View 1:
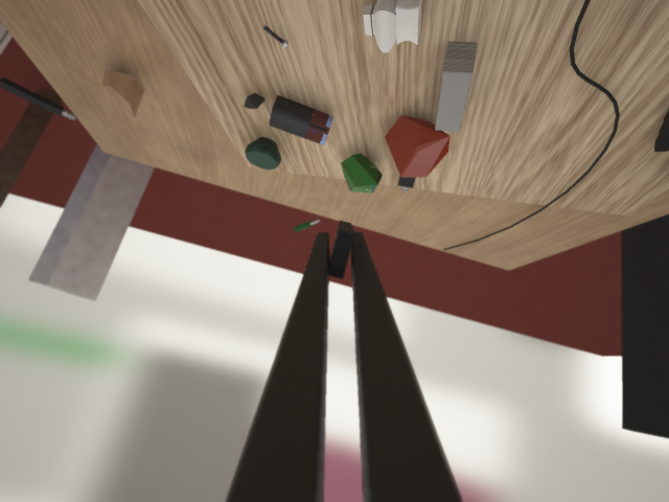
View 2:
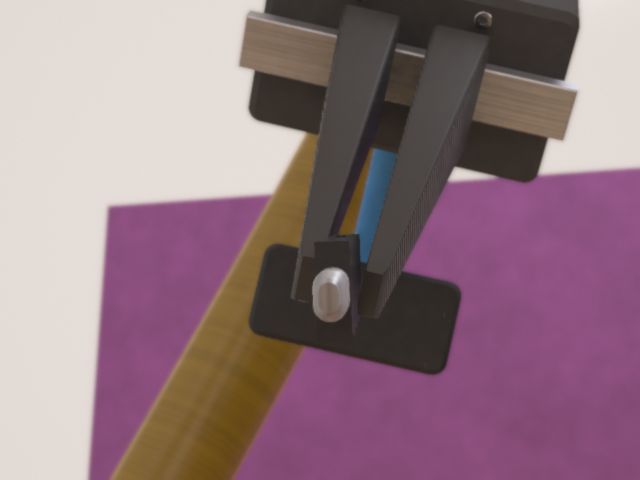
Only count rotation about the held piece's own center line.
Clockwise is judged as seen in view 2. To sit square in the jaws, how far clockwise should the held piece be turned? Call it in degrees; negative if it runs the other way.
15

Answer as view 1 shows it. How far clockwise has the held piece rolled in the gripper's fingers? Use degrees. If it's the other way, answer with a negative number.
15

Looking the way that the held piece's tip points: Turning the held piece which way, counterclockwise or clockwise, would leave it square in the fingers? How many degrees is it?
Counterclockwise, 15°

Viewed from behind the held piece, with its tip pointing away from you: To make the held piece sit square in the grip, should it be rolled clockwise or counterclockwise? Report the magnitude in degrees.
Counterclockwise, 15°
